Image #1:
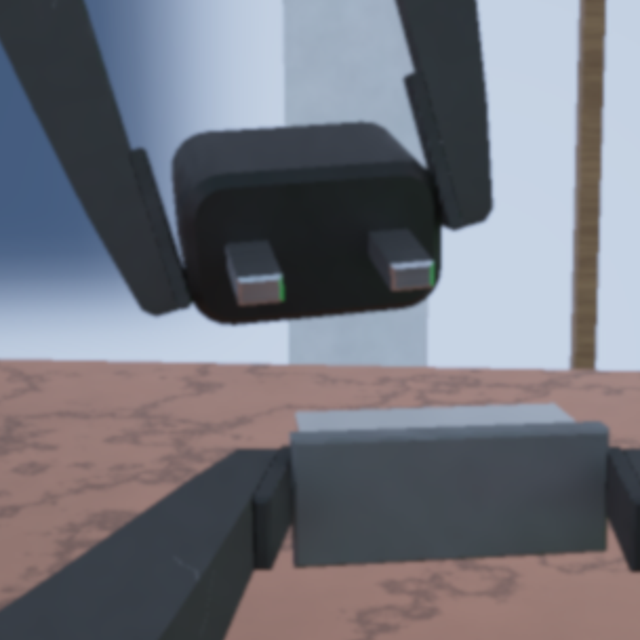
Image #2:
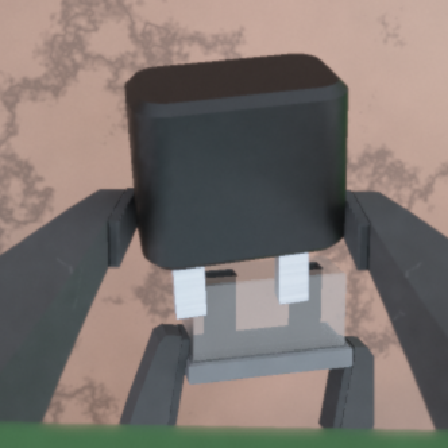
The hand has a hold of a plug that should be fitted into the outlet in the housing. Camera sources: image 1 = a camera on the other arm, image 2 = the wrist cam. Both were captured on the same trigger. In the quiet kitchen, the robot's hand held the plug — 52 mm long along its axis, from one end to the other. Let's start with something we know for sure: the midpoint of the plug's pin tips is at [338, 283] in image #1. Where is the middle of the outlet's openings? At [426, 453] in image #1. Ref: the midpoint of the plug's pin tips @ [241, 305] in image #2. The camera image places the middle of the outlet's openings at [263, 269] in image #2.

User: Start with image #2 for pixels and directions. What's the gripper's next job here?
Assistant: Swing the plug's tail end 13° further from the camera, pivoting on its tip. Twist it 3° anticlockwise, as seen from its tail end. Shift the plug 4.9 mm to the right and 27.4 mm further from the camera. Then slide it straight in.
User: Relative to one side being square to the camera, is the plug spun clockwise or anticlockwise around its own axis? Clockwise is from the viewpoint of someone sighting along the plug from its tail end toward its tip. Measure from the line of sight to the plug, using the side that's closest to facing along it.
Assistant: anticlockwise
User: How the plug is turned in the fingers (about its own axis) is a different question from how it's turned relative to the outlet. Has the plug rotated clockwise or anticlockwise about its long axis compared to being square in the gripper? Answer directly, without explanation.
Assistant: anticlockwise
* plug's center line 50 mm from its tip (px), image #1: [289, 194]
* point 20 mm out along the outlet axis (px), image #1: [408, 423]
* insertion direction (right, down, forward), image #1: [0.16, 0.17, -0.97]
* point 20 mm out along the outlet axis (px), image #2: [264, 190]
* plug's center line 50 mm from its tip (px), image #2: [234, 84]
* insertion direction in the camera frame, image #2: [0.00, 0.99, 0.16]
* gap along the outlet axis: 1.6 mm
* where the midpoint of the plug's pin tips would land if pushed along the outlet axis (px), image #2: [241, 313]
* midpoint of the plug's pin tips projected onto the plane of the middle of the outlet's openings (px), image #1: [338, 285]
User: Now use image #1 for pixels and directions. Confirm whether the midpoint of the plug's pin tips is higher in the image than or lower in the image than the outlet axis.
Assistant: higher
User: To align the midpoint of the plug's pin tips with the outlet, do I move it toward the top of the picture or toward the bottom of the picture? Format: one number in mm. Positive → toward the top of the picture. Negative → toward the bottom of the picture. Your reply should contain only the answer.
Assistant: -24.9
